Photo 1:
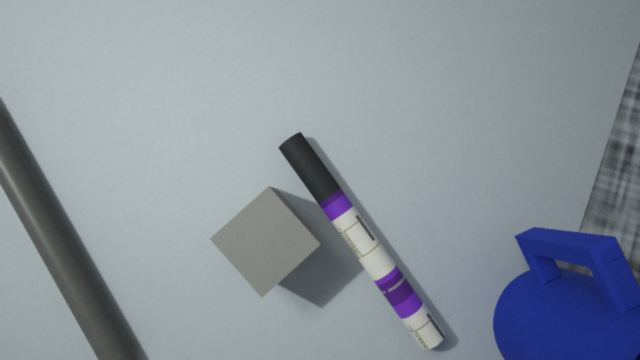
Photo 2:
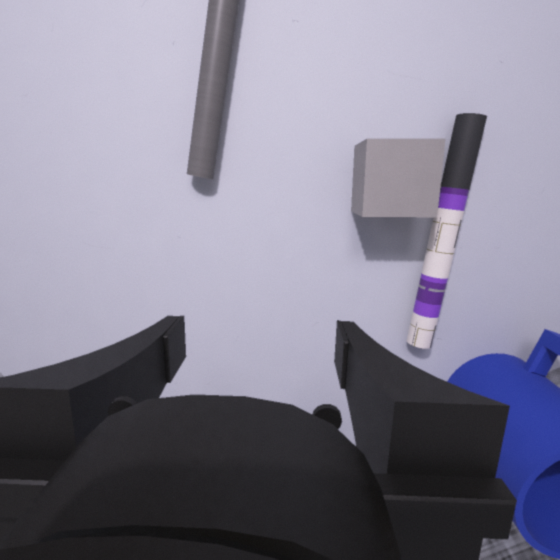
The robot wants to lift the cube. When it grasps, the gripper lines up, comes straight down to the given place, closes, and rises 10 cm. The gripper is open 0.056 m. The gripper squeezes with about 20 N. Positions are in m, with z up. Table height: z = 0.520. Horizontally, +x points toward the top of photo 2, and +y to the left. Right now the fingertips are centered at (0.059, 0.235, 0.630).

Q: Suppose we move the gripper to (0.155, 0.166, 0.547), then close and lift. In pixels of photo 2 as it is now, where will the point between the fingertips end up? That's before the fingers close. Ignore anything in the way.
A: (401, 103)

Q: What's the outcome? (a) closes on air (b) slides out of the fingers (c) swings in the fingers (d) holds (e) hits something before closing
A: a

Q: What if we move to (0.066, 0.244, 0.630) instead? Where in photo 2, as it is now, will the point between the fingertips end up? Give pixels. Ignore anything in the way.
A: (233, 322)

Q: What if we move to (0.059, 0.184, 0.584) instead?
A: (371, 301)

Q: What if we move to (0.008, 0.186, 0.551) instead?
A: (350, 365)

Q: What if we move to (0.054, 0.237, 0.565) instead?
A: (266, 299)
